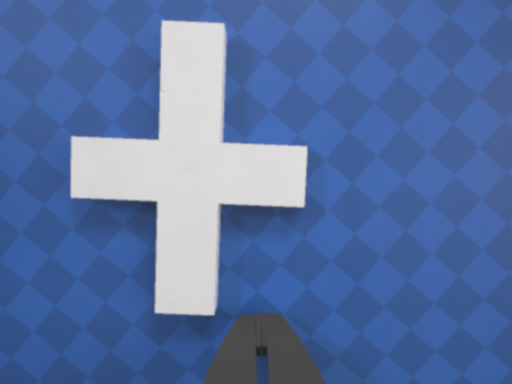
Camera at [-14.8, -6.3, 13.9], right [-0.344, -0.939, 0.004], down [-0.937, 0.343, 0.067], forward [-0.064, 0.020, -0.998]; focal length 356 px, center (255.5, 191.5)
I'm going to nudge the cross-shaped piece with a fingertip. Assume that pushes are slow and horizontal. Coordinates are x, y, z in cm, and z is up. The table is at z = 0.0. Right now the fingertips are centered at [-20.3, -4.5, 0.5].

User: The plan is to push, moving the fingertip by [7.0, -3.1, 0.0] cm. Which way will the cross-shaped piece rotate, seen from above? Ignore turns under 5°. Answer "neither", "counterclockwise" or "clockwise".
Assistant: counterclockwise

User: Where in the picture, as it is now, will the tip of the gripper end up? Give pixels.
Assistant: [274, 118]

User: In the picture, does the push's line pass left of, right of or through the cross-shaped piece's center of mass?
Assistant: Right of it
